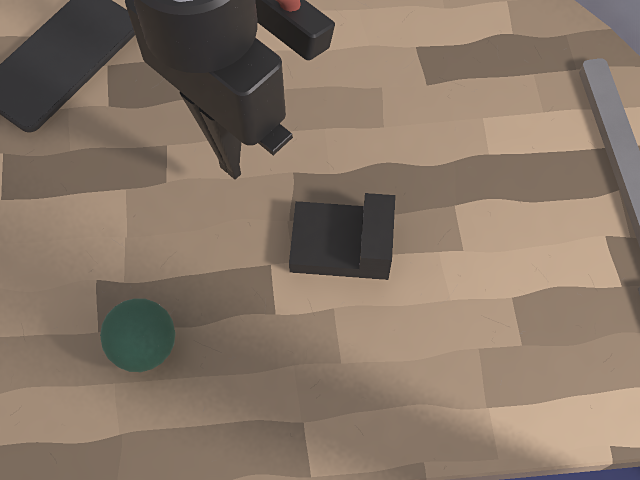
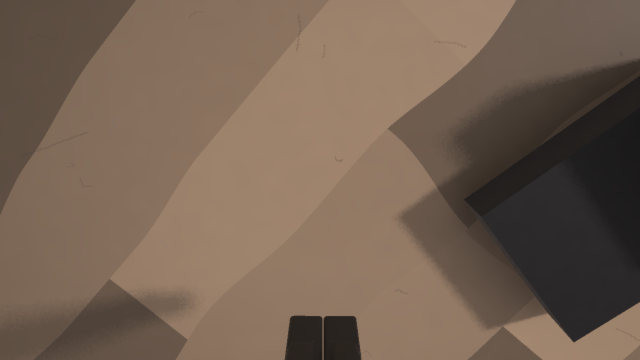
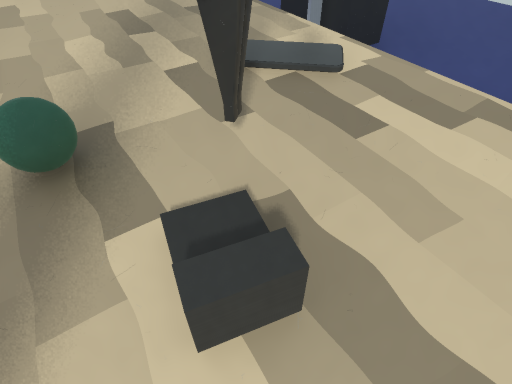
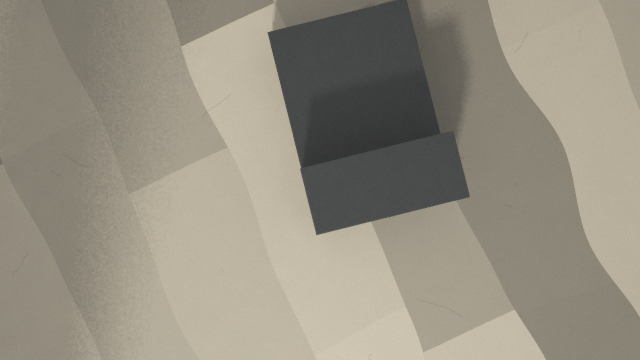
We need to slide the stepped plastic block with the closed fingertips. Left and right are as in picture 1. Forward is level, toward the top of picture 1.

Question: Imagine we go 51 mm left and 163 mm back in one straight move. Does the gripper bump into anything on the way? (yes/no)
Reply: yes
